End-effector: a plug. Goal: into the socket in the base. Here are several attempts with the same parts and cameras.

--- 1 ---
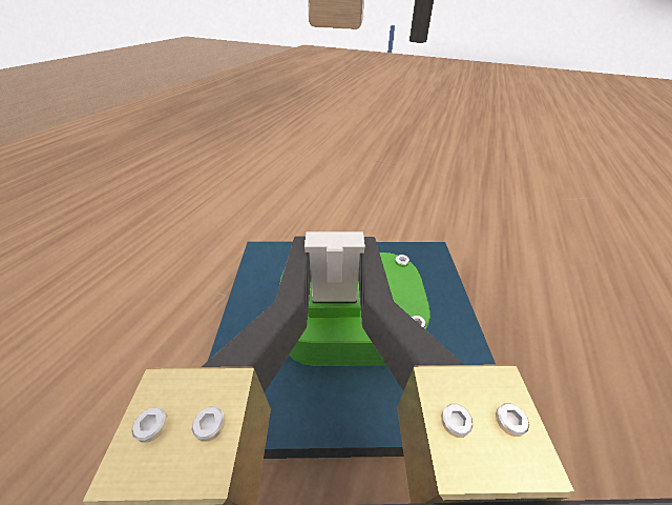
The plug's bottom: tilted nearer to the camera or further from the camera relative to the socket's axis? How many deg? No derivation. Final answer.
0°
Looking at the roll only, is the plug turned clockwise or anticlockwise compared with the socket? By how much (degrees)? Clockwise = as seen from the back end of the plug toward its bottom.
0°
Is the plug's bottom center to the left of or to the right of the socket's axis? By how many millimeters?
0.0 mm
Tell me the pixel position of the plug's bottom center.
(334, 295)

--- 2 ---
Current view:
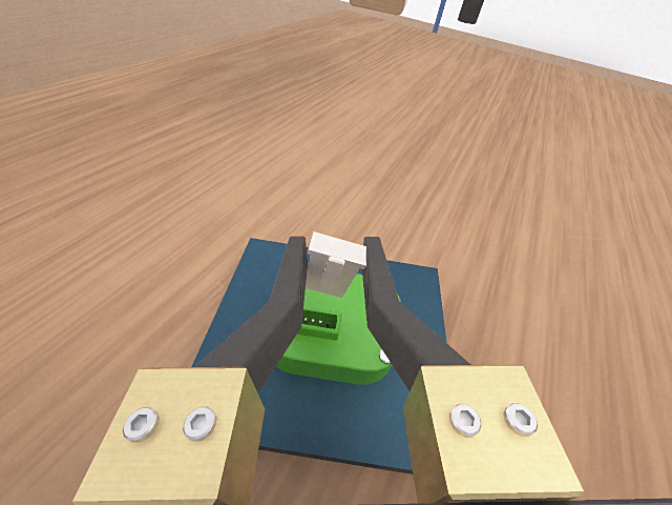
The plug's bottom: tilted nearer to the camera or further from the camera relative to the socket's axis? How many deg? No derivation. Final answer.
8° further
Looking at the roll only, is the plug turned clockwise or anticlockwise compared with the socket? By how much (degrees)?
2° clockwise
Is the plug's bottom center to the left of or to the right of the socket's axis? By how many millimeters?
1.1 mm right
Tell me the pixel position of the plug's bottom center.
(323, 285)

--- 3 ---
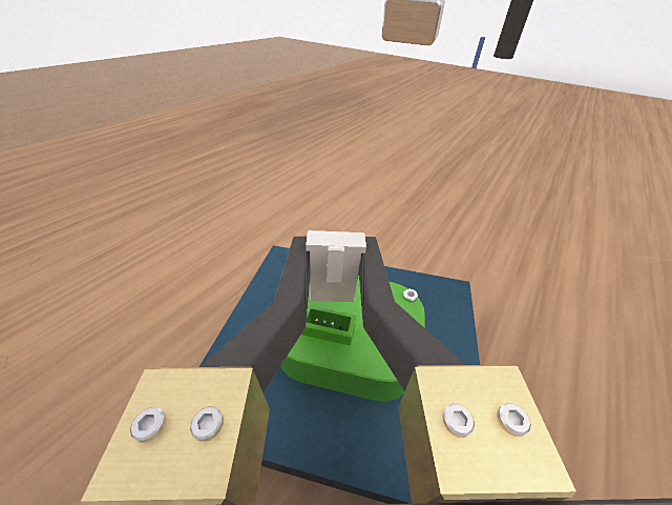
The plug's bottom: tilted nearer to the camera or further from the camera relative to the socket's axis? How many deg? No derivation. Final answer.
1° nearer
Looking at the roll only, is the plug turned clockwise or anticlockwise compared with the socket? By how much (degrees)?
14° anticlockwise
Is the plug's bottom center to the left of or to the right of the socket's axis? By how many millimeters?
1.0 mm right
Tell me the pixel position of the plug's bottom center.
(332, 295)

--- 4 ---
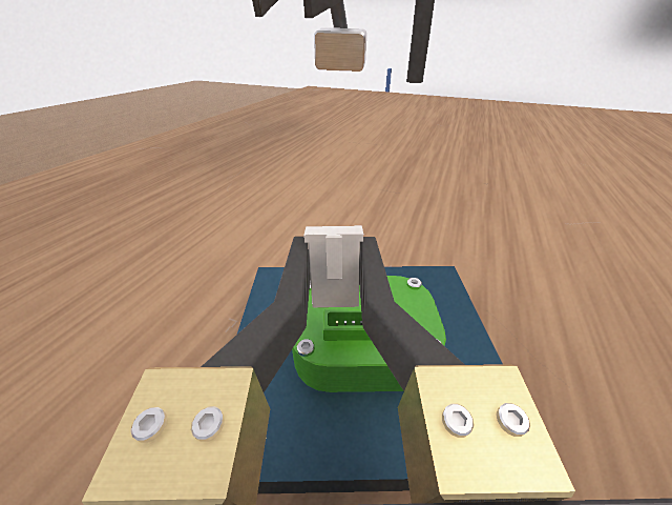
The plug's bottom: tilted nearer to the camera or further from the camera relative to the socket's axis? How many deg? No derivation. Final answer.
12° nearer
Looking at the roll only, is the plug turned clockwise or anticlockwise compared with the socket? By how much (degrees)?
0°
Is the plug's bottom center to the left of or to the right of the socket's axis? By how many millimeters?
4.1 mm left
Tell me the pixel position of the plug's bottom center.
(335, 302)

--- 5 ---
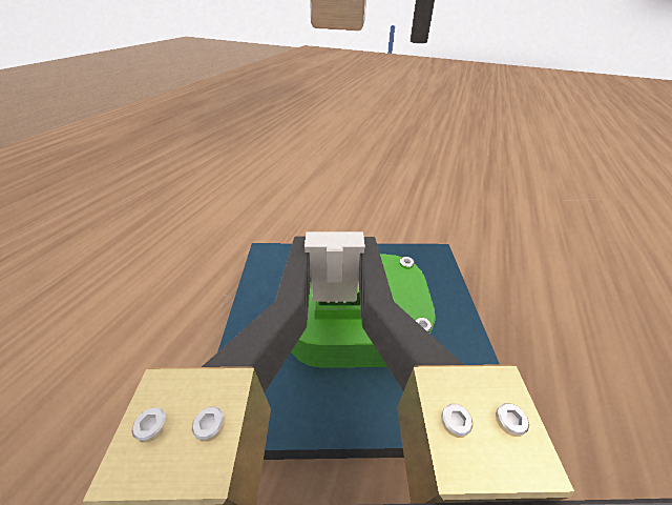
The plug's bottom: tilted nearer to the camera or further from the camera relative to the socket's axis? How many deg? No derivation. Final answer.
0°
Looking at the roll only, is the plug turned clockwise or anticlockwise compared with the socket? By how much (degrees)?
0°
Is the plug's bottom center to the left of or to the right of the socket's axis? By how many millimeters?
1.8 mm left
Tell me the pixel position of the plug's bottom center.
(334, 295)

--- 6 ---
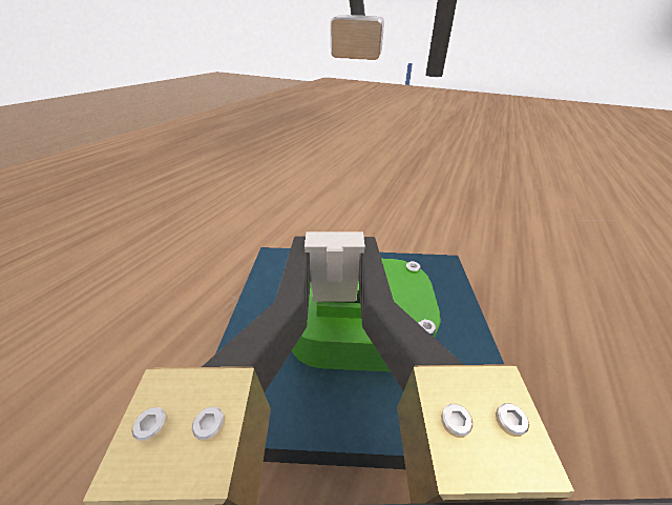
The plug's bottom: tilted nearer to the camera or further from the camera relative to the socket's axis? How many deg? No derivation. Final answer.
5° further
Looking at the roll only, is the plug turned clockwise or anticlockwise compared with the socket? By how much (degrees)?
3° anticlockwise
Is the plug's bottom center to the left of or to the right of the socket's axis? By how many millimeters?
2.7 mm left
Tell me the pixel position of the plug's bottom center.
(334, 295)
